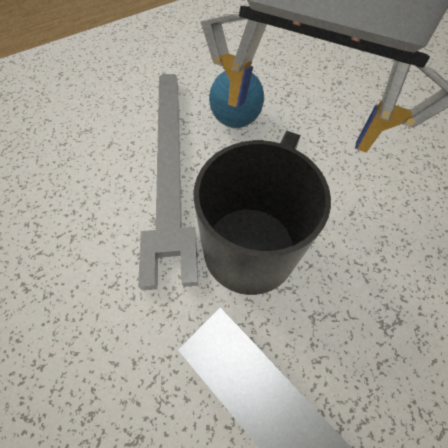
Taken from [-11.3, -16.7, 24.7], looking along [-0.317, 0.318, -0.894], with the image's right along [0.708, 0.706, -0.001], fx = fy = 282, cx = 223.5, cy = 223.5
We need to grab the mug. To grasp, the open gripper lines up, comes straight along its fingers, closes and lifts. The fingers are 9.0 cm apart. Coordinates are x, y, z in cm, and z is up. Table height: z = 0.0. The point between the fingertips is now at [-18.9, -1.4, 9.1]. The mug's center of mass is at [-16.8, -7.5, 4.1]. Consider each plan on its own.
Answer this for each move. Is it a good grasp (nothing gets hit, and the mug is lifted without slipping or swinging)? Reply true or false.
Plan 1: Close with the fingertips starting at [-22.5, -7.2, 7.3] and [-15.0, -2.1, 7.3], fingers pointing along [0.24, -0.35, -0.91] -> true
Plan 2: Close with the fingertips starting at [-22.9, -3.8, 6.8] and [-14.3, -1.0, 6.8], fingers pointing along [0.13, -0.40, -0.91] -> true
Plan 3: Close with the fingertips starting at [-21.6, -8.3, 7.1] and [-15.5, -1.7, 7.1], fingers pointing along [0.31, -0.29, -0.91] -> true
